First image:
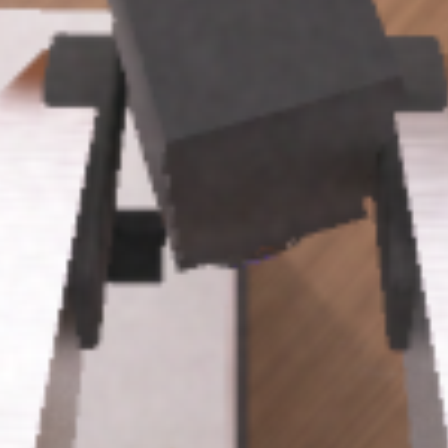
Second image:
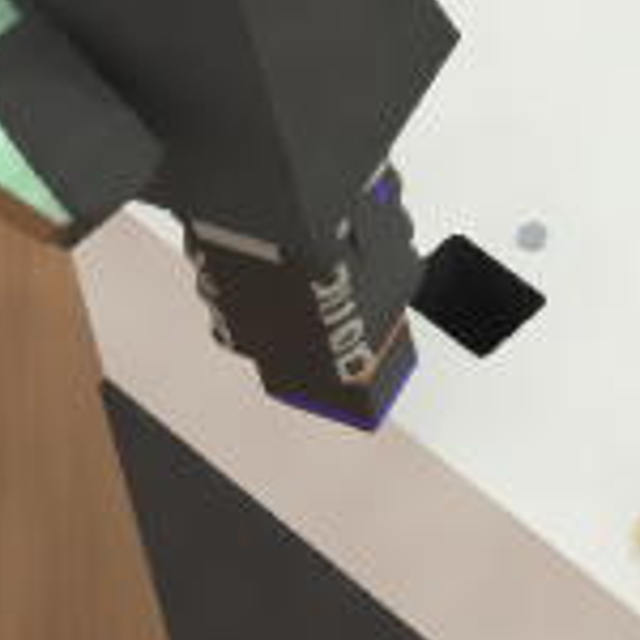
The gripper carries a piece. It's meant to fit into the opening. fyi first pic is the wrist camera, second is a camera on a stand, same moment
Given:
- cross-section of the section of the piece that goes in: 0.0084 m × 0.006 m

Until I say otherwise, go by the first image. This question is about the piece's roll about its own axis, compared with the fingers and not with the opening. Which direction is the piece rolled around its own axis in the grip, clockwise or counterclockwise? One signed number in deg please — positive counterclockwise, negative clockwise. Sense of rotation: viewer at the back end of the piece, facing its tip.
17
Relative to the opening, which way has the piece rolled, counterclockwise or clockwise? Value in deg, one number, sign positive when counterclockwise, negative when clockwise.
17
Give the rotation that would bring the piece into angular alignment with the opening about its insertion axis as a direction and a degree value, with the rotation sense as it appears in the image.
clockwise 17 deg
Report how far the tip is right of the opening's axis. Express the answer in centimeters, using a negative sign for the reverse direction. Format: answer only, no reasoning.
1.16
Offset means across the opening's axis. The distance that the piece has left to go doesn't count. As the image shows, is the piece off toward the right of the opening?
Yes
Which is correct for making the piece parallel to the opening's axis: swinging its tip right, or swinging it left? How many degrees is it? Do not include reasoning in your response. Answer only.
Right, 1°
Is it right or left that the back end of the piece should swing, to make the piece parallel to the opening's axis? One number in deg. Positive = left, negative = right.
1
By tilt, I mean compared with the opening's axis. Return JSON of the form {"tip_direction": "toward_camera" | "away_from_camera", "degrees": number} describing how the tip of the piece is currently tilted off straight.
{"tip_direction": "away_from_camera", "degrees": 3}
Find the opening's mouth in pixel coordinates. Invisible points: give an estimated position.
(135, 246)
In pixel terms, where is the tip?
(242, 229)
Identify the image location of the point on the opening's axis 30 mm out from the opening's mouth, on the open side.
(105, 151)
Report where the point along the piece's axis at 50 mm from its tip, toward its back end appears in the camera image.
(246, 66)
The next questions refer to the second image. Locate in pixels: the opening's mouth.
(469, 294)
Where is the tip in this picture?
(344, 386)
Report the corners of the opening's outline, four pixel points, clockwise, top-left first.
(387, 289), (456, 229), (551, 300), (482, 361)
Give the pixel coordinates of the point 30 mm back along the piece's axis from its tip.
(251, 79)
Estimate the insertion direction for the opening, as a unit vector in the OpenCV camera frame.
[0.06, 0.70, 0.71]
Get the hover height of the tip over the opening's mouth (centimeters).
0.34 cm
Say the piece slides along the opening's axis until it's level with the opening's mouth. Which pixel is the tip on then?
(351, 417)
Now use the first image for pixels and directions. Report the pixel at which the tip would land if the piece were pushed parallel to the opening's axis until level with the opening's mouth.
(243, 238)
